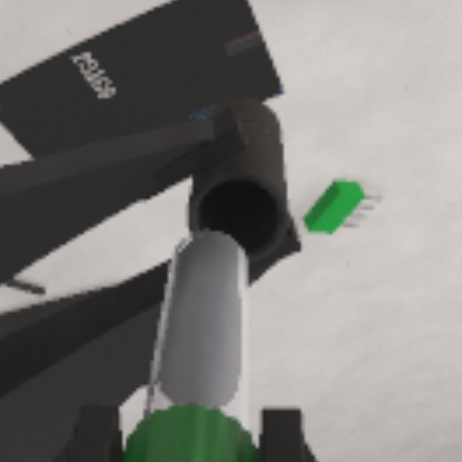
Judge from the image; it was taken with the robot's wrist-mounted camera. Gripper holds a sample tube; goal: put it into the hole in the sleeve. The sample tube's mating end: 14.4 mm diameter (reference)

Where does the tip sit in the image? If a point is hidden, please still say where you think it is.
(209, 261)

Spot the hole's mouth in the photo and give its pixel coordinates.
(237, 219)

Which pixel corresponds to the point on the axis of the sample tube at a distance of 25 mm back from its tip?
(203, 325)

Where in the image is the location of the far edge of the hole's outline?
(234, 255)

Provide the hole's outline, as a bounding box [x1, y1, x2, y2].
[197, 181, 278, 255]

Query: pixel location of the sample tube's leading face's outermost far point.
(207, 291)

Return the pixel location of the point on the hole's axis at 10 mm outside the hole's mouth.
(236, 239)

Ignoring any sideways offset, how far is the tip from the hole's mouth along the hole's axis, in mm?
10 mm

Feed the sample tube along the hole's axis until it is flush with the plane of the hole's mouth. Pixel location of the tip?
(211, 240)

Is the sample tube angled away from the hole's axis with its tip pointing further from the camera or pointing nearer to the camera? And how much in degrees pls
Further, 1°

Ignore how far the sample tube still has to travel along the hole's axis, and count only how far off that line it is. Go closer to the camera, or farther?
Closer.

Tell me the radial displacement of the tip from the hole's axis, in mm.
7 mm

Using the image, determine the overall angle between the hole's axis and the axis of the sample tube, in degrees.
1°
